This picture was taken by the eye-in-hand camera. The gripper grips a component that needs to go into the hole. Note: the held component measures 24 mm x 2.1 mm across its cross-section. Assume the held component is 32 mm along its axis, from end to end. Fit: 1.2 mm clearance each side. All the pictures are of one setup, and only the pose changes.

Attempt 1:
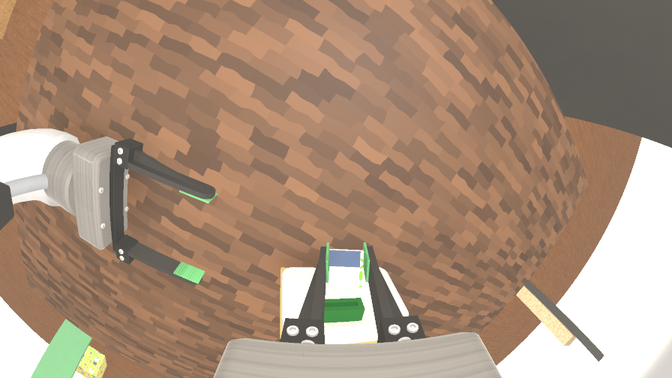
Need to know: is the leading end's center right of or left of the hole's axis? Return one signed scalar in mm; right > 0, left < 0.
+1
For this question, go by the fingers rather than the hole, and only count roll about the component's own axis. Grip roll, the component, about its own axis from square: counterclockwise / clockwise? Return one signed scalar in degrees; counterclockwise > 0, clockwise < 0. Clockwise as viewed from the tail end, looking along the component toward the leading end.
-5
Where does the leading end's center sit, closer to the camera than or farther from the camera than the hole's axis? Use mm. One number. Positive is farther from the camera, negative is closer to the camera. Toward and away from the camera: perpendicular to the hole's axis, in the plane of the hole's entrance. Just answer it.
+9
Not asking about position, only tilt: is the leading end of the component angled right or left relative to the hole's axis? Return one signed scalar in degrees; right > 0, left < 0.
+7
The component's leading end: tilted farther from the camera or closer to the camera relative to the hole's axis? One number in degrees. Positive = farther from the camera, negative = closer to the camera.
-2
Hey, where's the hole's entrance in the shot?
[340, 304]
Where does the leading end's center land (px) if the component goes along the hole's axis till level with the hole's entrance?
[343, 296]

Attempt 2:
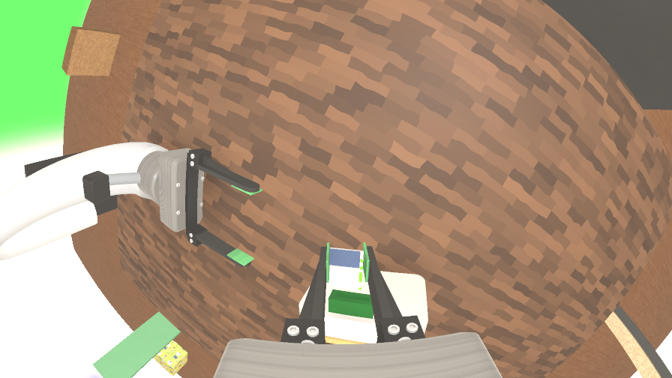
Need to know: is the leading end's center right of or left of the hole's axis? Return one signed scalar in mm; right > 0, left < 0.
-6
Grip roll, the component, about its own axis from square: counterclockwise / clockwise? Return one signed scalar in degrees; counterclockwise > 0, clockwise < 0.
-13
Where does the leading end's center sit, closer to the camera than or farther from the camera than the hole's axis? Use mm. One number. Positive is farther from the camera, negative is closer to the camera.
+1
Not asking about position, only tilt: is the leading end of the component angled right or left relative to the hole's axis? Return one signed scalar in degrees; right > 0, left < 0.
0
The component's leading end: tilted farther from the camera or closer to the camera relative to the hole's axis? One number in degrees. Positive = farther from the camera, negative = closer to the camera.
-2
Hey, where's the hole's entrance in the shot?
[352, 297]
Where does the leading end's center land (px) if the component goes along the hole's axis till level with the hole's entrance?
[345, 296]

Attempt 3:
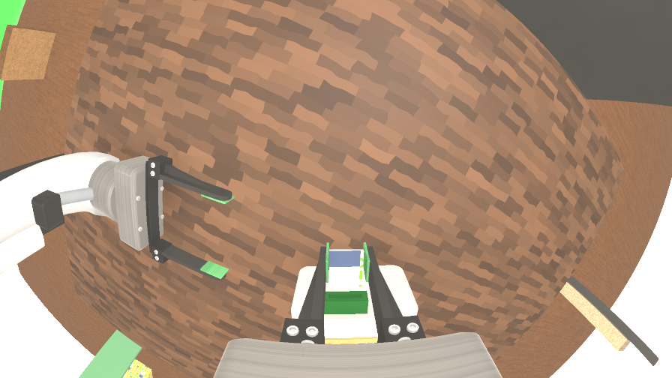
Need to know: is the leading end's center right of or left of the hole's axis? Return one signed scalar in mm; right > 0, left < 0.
0
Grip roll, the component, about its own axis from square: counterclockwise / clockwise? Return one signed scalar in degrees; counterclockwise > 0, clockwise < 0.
0
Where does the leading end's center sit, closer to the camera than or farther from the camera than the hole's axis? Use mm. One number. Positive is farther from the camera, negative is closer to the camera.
0
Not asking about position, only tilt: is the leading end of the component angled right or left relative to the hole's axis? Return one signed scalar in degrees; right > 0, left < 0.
0
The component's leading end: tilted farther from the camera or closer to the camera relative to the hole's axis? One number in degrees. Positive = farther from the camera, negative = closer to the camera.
0
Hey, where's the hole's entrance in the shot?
[345, 296]
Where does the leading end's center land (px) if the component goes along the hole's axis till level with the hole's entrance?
[345, 296]

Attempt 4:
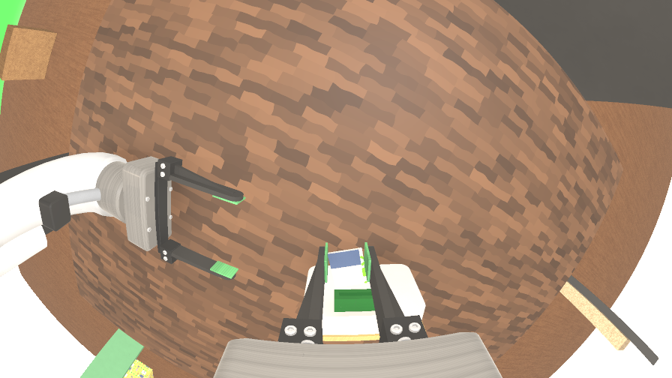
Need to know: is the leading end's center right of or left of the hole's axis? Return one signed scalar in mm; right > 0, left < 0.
-4
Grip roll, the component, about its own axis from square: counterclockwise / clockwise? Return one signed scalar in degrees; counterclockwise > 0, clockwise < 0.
0
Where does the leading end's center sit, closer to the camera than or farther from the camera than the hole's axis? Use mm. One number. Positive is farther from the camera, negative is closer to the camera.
-4
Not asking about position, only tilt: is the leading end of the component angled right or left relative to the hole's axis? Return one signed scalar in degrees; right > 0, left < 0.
+10
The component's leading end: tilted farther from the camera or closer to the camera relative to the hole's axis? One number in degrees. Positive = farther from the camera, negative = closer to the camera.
+5
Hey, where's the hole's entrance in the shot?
[355, 294]
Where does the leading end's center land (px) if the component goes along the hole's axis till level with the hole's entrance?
[350, 296]

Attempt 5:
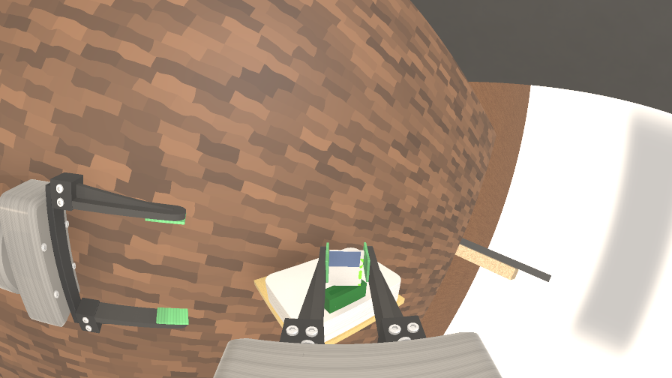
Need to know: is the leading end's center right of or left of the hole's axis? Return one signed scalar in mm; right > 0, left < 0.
0
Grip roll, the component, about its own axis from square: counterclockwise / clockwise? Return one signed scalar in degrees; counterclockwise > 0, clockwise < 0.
0
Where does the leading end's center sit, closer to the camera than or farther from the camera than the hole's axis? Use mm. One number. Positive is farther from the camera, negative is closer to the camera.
+2
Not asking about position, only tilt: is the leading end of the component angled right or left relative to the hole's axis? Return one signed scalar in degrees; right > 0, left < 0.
-1
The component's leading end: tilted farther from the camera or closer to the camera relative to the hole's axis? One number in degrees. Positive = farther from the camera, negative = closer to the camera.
+3
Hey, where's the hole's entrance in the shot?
[344, 287]
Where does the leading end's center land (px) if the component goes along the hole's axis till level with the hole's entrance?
[344, 285]

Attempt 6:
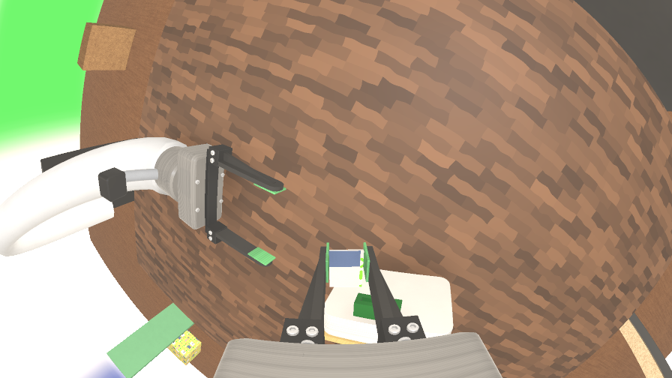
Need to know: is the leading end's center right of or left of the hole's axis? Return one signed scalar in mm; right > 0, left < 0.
-25
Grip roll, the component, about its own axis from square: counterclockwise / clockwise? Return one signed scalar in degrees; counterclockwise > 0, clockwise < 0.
0
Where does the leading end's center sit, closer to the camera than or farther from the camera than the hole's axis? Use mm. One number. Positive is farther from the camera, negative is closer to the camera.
+7
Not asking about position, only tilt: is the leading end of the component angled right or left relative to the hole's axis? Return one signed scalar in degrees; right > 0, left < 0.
0
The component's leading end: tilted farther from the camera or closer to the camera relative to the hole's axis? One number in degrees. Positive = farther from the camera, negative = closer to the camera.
0
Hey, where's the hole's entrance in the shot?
[378, 301]
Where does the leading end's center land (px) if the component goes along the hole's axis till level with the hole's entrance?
[345, 293]

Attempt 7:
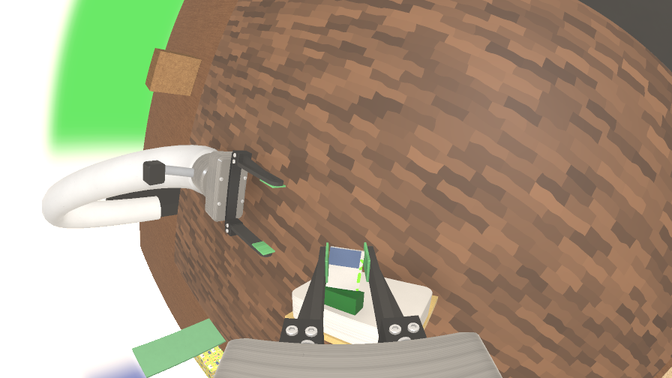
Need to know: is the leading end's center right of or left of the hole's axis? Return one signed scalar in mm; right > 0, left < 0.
+2
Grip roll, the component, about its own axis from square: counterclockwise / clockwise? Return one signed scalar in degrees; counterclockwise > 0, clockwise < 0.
-7
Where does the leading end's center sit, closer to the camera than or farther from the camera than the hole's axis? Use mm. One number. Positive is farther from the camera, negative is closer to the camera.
-1
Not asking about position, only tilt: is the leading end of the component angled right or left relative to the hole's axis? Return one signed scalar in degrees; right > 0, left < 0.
-5
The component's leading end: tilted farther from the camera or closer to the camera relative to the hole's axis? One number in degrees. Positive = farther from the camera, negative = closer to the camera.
+2
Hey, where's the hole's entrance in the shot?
[339, 289]
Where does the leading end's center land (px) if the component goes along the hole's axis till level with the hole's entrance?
[342, 290]
